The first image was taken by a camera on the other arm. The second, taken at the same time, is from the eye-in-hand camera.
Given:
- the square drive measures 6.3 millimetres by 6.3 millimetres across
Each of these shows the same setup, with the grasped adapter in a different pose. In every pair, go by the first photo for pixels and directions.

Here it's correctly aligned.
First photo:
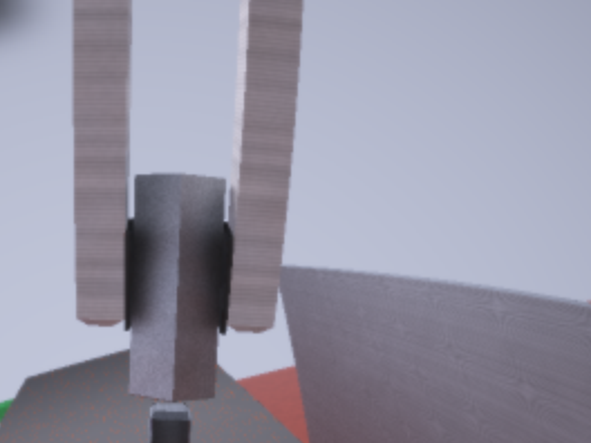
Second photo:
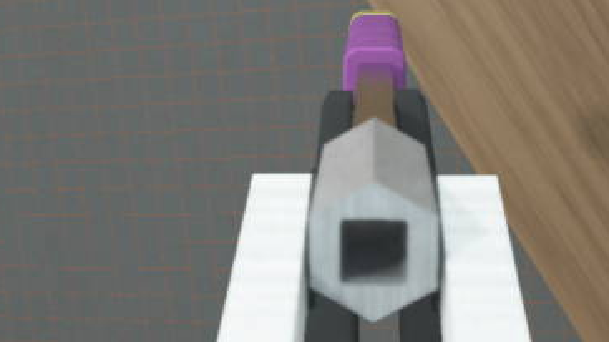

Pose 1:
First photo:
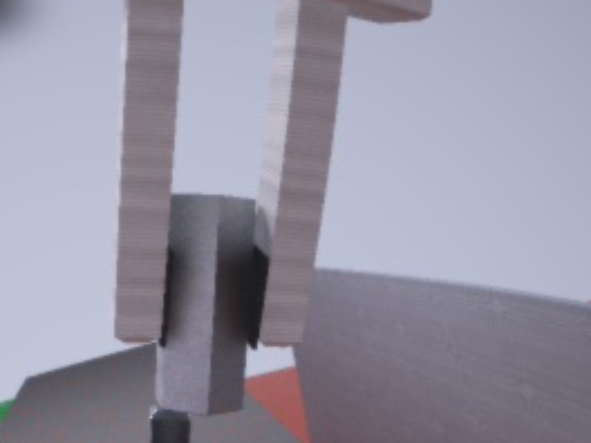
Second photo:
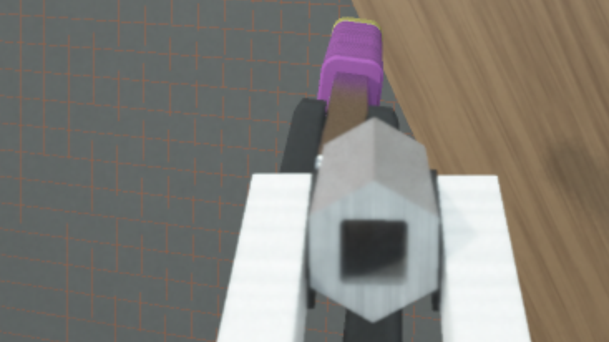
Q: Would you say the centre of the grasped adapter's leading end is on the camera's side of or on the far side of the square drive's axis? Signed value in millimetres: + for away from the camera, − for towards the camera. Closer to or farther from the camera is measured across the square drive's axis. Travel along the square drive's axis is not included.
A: 2.4
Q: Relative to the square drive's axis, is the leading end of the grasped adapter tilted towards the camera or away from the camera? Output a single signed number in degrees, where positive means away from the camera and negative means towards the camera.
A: 0
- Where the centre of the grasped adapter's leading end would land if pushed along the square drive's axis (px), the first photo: (197, 404)
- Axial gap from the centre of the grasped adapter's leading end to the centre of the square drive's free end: 0.1 mm

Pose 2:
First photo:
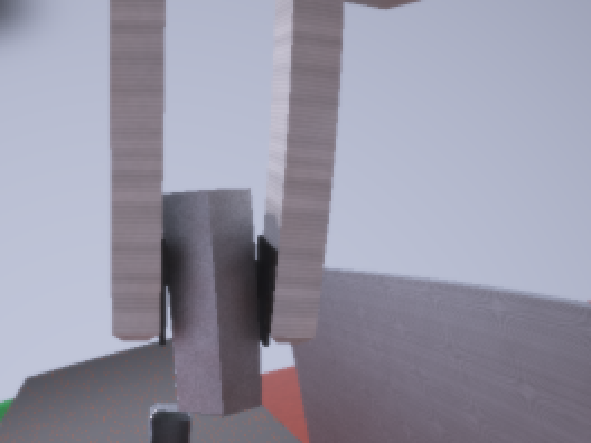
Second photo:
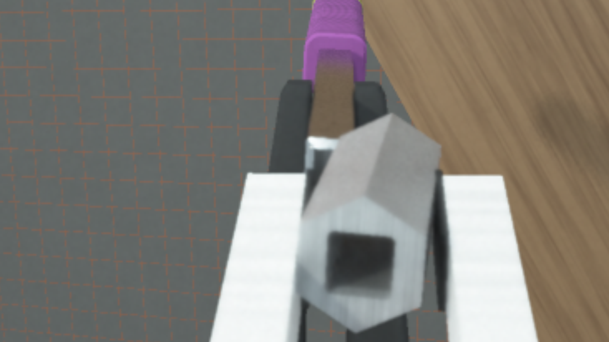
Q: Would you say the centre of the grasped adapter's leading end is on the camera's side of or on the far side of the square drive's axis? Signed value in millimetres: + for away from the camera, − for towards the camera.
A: 0.9
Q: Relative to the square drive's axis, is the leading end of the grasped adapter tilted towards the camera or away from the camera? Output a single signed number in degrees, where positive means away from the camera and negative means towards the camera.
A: 3
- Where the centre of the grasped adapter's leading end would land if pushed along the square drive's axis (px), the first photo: (218, 408)
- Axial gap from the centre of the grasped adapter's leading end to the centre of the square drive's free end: 1.0 mm

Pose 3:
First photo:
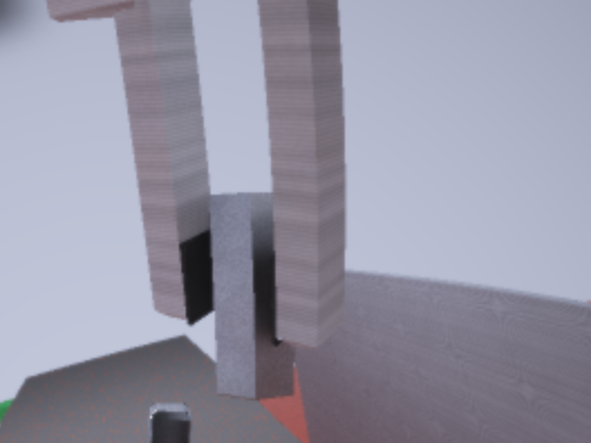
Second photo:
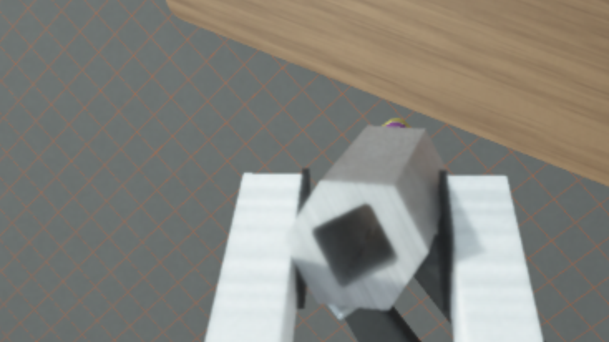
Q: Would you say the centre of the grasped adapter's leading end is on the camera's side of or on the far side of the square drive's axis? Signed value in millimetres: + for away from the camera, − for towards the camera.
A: 9.6
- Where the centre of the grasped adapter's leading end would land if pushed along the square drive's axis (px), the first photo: (255, 398)
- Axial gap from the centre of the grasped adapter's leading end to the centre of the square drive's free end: 1.5 mm

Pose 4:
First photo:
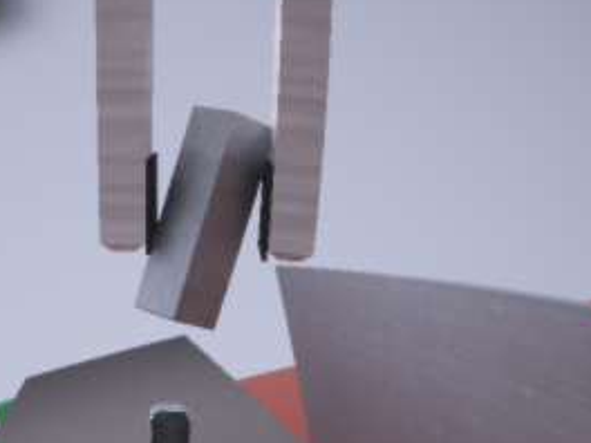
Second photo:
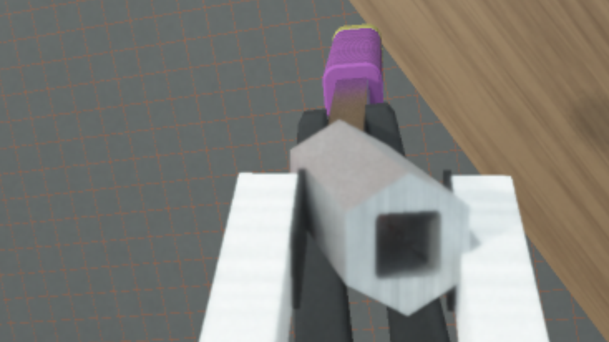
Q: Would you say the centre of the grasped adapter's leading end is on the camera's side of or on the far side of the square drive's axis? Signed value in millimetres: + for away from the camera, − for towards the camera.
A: 4.4
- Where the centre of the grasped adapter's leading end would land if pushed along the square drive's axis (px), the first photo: (171, 400)
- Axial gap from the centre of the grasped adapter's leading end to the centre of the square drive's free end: 13.5 mm

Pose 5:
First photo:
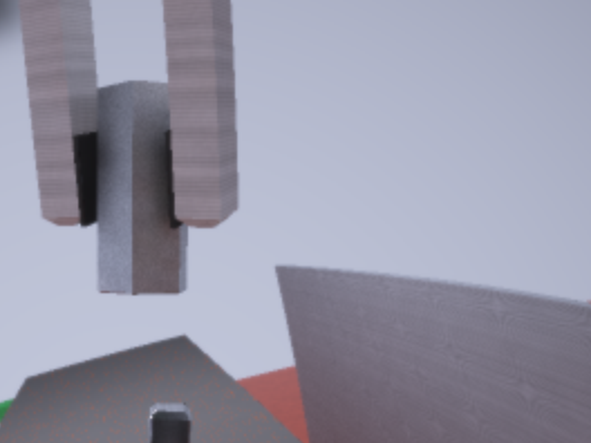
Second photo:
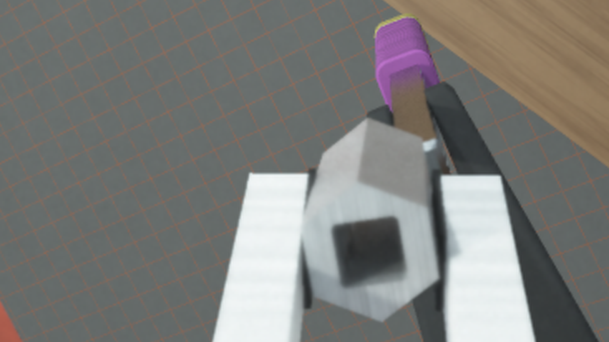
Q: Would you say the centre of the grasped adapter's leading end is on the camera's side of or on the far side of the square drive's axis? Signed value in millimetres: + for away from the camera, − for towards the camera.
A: 5.7
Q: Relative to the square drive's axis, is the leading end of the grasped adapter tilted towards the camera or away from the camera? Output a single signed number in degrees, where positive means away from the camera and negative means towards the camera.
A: -1
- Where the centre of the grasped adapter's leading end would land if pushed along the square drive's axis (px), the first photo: (139, 397)
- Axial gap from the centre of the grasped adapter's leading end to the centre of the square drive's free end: 17.2 mm
